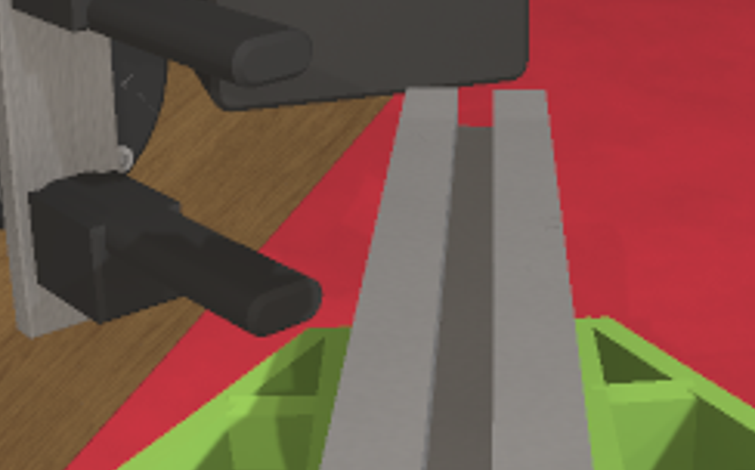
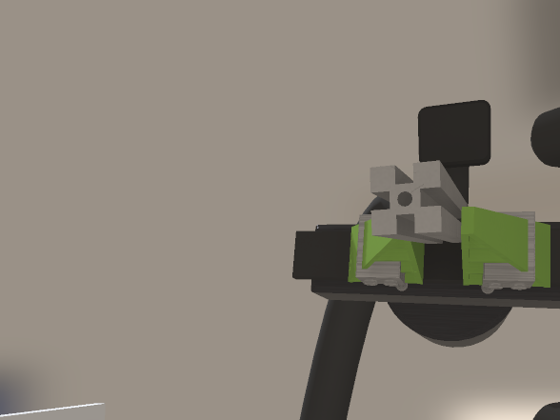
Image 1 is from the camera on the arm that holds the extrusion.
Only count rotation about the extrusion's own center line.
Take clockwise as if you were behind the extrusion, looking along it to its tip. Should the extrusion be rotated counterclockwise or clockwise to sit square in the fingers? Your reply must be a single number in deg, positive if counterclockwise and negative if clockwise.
3
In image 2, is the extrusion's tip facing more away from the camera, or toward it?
Toward
